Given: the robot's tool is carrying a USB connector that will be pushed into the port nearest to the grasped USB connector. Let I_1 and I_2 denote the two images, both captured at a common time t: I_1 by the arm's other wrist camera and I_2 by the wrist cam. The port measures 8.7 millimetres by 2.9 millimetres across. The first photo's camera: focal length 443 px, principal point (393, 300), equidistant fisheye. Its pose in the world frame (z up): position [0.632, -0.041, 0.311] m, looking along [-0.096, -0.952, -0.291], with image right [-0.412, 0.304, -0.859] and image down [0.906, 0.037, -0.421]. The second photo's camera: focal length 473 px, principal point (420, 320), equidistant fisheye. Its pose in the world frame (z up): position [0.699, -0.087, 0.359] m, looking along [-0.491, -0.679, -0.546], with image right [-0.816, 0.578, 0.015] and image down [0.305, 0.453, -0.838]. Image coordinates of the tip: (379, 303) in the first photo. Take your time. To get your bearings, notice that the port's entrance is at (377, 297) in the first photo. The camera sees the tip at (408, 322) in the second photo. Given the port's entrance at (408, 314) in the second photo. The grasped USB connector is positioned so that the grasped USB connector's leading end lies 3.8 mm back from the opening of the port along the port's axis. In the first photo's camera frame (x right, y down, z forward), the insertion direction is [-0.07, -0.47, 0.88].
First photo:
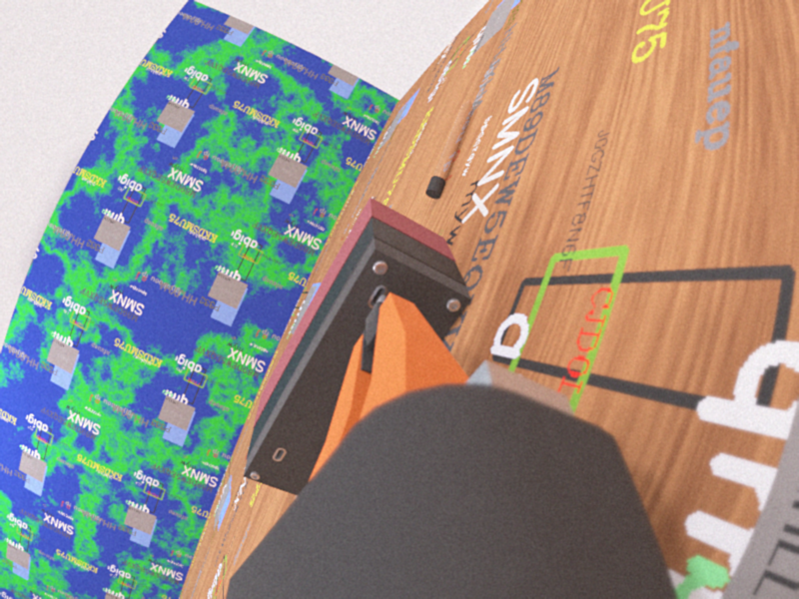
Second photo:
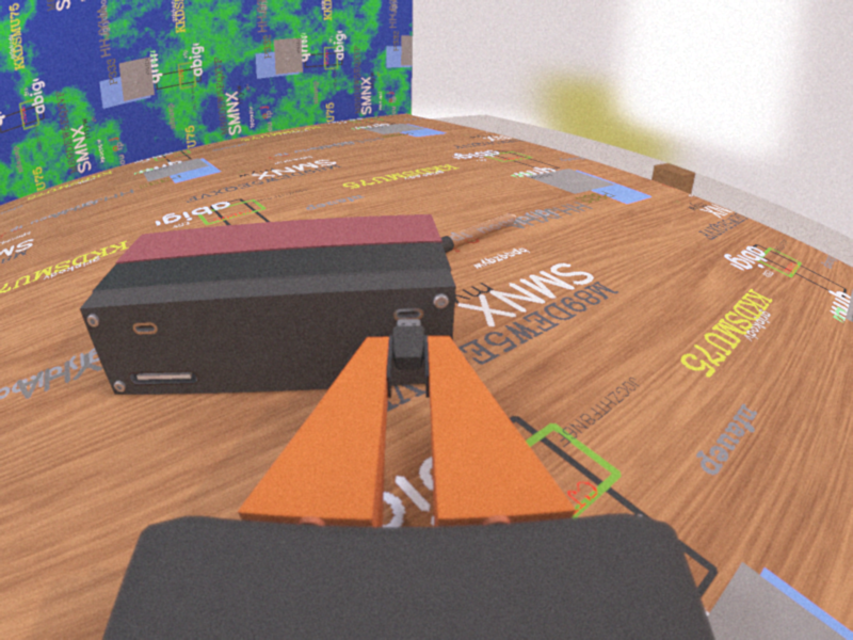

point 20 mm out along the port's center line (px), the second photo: (414, 346)
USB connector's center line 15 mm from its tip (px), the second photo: (408, 346)
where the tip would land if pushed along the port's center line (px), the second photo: (407, 316)
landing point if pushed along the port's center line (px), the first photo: (379, 298)
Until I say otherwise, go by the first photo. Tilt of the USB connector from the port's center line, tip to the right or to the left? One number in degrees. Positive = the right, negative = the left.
3.5
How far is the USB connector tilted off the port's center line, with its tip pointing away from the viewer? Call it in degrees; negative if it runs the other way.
-4.8
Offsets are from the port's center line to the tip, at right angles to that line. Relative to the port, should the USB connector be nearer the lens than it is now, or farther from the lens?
Nearer
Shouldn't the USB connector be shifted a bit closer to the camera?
Yes
